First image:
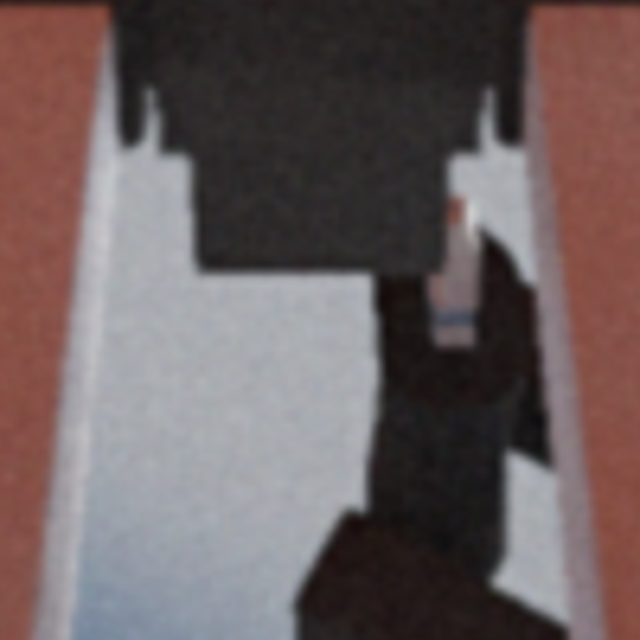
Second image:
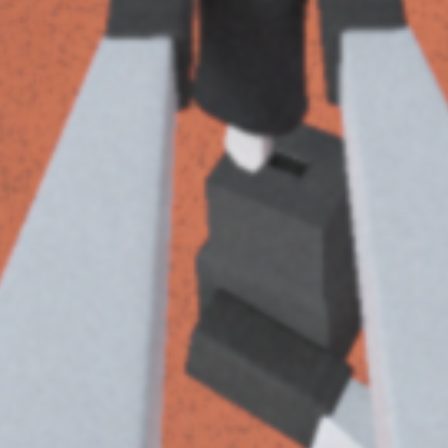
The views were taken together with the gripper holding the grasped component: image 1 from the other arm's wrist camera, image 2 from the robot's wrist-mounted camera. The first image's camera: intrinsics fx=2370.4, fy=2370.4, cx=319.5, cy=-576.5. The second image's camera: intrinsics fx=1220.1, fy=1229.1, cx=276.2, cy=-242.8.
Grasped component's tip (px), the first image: x=457, y=209
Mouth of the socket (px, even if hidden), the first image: x=319, y=148
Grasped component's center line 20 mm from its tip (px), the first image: x=445, y=375
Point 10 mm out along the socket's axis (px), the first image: x=319, y=234
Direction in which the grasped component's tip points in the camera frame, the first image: [0.01, -0.80, -0.60]
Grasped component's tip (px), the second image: x=248, y=164
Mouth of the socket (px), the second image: x=288, y=163
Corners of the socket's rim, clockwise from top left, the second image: x=275, y=149, x=310, y=163, x=301, y=178, x=266, y=163
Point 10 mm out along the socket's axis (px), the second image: x=287, y=111
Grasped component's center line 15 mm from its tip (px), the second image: x=250, y=80
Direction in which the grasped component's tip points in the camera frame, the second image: [-0.03, 0.86, 0.51]
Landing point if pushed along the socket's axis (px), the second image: x=250, y=209
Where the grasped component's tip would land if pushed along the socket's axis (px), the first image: x=462, y=134

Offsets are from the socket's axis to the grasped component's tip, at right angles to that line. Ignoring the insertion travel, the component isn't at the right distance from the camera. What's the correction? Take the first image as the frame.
Bring it closer to the camera.

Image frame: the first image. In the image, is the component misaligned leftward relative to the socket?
No

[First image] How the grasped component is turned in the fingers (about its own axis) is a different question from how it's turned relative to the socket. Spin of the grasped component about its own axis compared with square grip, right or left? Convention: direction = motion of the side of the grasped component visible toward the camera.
Right

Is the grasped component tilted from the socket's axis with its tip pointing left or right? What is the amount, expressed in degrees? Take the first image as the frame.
0°

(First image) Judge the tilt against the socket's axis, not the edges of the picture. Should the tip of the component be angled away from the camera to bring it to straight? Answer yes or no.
no

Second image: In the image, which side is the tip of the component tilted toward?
Left
